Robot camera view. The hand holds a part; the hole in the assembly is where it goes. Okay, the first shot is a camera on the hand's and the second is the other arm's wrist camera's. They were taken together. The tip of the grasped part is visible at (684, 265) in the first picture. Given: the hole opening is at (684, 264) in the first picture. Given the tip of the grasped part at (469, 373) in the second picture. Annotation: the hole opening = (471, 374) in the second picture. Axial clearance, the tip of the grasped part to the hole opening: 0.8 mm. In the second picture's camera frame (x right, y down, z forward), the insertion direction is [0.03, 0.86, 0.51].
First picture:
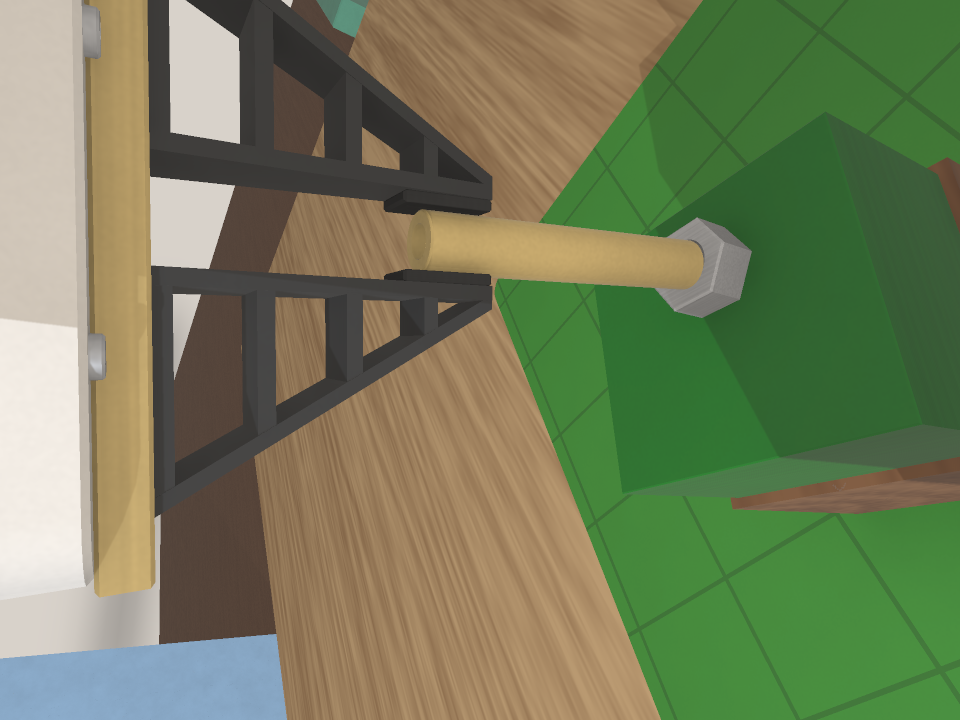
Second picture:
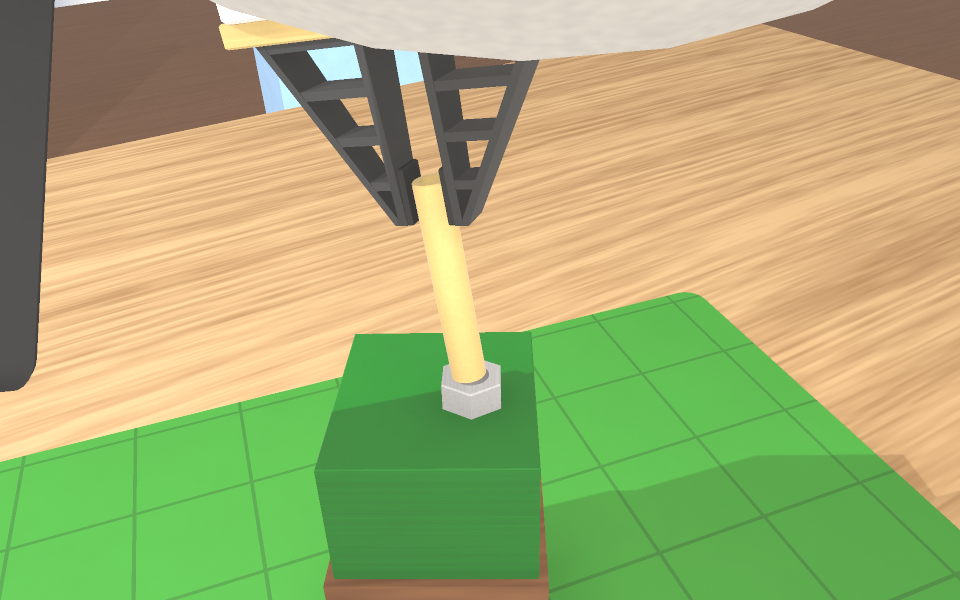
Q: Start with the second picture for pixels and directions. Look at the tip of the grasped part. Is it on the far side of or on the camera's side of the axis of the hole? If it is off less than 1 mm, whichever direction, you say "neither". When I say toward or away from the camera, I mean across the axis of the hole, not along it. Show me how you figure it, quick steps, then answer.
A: The second picture: tip at (469, 373), hole at (471, 374)
The first picture: tip at (684, 265), hole at (684, 264)
Let g be the gap along the axis, d the offset away from the second picture's camera, and s the offset to the right in the second picture
s ≈ -0.6 mm
In the second picture it looks 0.4 mm out along the axis: 0.81 g + 0.58 d = 0.4
In the first picture it looks 0.1 mm across the axis (down is positive): 0.67 d - 0.74 s = 0.1
Solving: g = 0.9 mm, d = -0.5 mm
=> neither
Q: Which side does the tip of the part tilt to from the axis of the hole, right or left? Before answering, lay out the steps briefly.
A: Tip at (469, 373)
50 mm back along its center line: (435, 206)
If it were straight, that would be at (461, 208)
The difference has a component of 25.7 px left
At about 4.03 px/mm, that's 25.7 / 4.03 = 6.4 mm
Its rear end leans asin(6.4 / 50) = 7° that way, so its tip points right
=> Right
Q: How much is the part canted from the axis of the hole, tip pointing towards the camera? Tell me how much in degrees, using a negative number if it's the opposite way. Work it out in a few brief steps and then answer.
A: If it were straight, the part would be seen about 54° from end-on
It's seen about 58° from end-on
Its rear end leans 58 - 54 = 4° away from the camera, so its tip points towards the camera
=> 4
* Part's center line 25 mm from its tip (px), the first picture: (584, 256)
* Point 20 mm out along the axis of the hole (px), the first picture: (608, 241)
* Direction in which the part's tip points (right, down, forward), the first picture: [0.87, -0.01, 0.50]
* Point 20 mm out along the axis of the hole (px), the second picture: (468, 313)
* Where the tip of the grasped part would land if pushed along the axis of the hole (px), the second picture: (469, 375)
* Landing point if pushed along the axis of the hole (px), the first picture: (687, 265)
